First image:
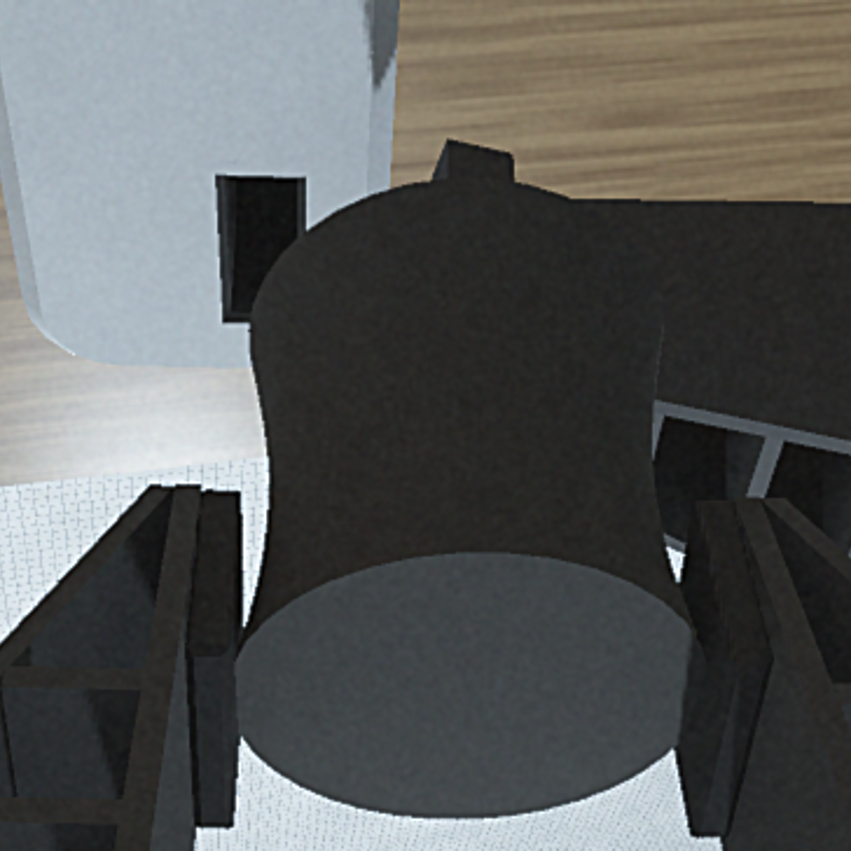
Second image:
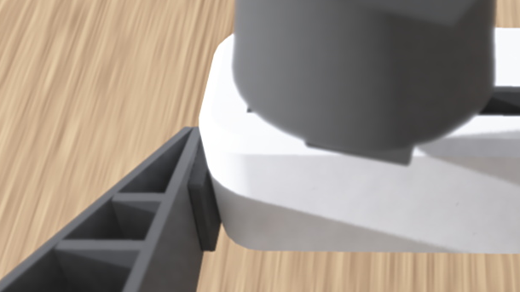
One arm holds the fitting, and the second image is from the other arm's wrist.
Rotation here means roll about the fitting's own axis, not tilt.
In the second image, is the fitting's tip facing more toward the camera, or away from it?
away
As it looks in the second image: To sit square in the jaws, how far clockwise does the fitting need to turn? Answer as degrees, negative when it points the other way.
-14
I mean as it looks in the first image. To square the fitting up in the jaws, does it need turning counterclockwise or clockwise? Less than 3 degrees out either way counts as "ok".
counterclockwise
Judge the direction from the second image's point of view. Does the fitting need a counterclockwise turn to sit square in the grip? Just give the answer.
yes
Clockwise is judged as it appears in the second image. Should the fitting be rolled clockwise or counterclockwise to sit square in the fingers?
counterclockwise
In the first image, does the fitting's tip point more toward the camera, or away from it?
away
